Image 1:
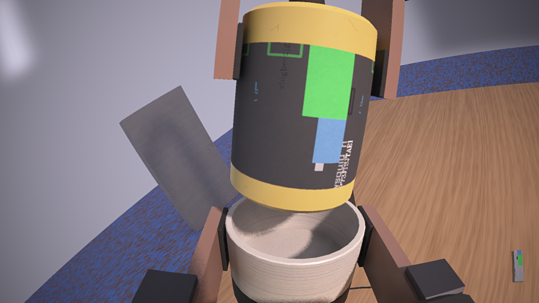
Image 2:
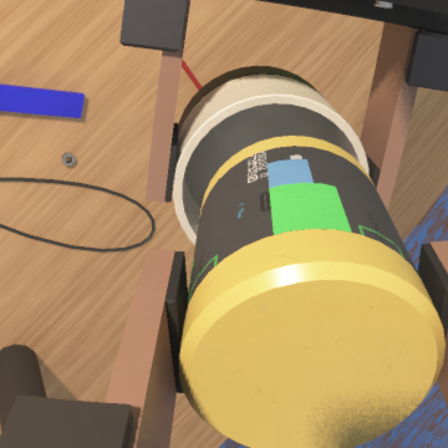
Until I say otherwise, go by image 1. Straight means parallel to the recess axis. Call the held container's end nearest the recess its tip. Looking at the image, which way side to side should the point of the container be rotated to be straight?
Right

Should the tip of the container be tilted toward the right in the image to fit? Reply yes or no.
yes

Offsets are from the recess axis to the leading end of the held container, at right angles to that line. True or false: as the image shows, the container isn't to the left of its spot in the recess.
False

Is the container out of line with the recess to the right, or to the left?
left

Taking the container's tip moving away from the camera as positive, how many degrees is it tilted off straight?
-2°
